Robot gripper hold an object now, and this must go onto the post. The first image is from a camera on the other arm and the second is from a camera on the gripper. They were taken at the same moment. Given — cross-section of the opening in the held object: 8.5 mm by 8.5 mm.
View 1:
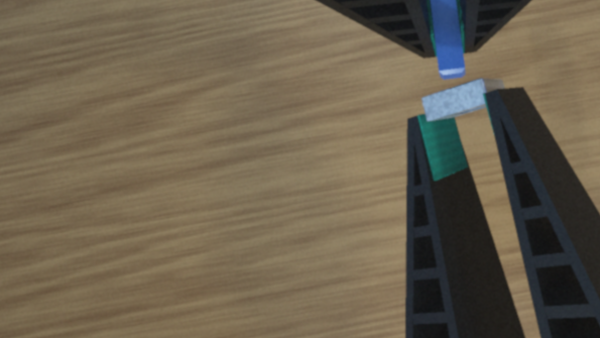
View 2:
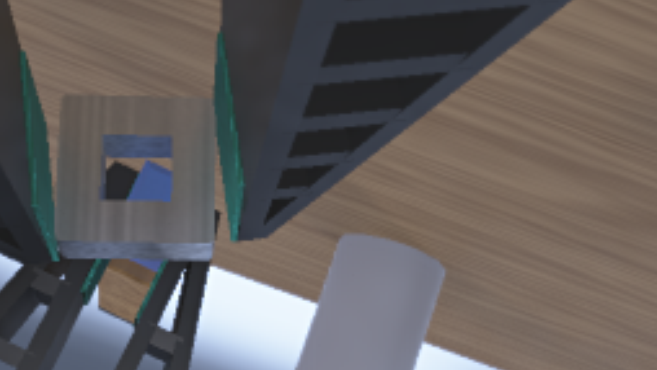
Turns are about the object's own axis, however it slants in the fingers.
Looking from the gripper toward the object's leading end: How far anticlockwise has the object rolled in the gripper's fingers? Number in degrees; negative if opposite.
-8

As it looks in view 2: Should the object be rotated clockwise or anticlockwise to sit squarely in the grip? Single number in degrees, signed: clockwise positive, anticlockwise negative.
-8

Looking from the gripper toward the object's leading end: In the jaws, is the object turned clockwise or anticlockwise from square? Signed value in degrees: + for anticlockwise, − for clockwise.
-8
